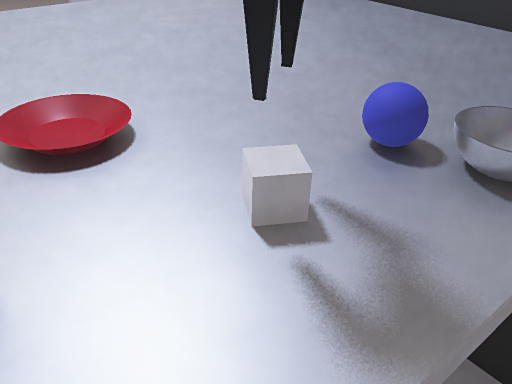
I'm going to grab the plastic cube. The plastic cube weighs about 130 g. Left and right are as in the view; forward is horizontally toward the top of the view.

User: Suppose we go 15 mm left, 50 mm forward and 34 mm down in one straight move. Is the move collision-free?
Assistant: Yes.
